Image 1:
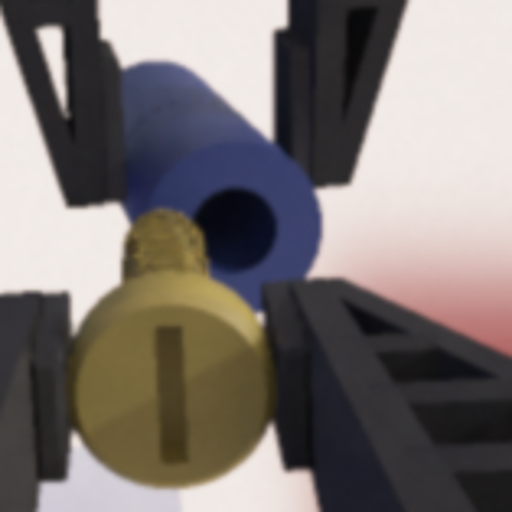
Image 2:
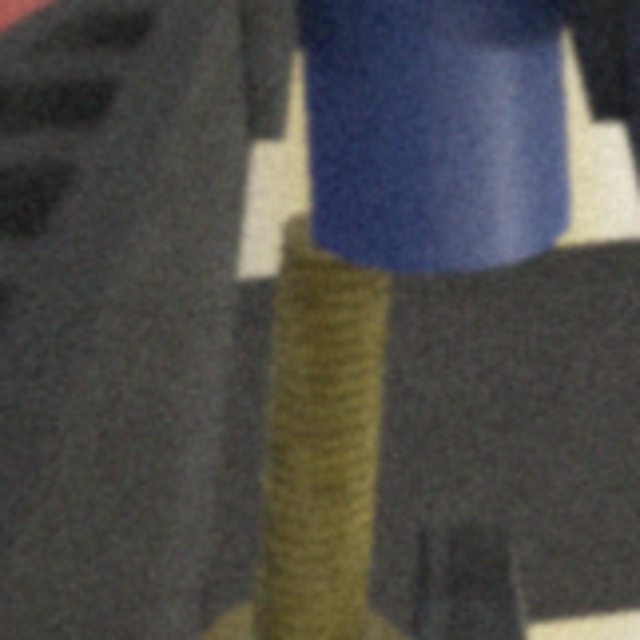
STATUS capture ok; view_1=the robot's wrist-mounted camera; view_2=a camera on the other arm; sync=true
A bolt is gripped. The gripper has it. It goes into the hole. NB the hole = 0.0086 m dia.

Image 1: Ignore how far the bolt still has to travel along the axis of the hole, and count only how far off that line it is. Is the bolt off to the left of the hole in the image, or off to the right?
It's off to the left.

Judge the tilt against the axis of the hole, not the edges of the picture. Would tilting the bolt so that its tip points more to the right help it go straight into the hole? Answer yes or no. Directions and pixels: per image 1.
no

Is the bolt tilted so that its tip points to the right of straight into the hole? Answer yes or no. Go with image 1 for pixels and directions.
yes

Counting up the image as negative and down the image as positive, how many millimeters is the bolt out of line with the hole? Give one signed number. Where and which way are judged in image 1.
+1.3 mm
